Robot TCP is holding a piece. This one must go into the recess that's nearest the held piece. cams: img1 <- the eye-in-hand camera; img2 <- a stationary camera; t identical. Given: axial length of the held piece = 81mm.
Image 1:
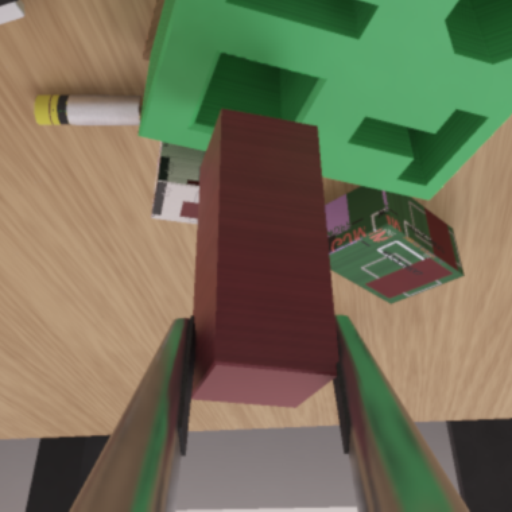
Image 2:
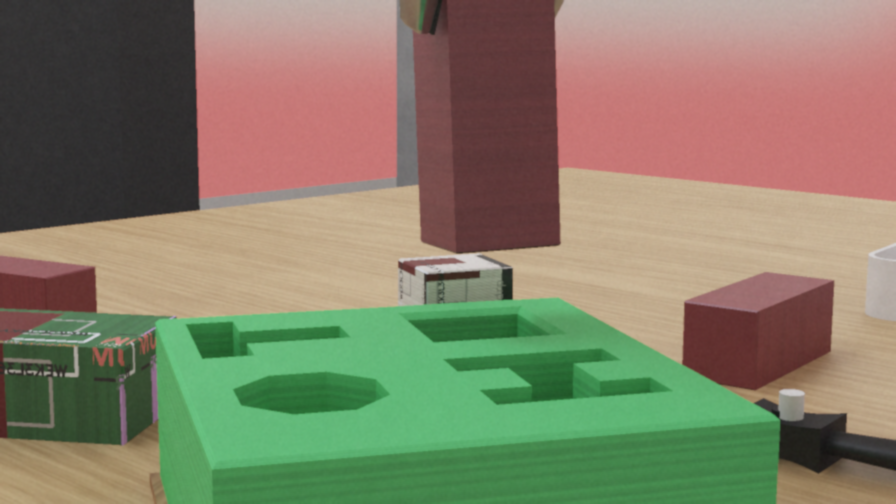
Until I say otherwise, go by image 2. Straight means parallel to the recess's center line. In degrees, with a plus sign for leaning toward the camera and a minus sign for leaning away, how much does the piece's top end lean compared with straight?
-2°
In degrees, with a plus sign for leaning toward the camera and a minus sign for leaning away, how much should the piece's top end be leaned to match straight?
+2°
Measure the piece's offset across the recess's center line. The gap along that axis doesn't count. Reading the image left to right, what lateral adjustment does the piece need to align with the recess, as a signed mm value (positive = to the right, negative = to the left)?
-2 mm
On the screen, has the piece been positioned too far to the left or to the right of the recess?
It has been positioned too far to the right.
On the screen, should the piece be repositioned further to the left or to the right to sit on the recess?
It should be repositioned further to the left.
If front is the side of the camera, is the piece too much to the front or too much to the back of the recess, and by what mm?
Too much to the front, 4 mm.
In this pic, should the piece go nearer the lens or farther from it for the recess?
Farther
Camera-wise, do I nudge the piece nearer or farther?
farther
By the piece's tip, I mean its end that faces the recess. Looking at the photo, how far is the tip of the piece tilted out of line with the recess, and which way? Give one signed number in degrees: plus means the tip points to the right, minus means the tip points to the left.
2°
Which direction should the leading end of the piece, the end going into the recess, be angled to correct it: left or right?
left
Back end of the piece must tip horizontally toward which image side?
Right
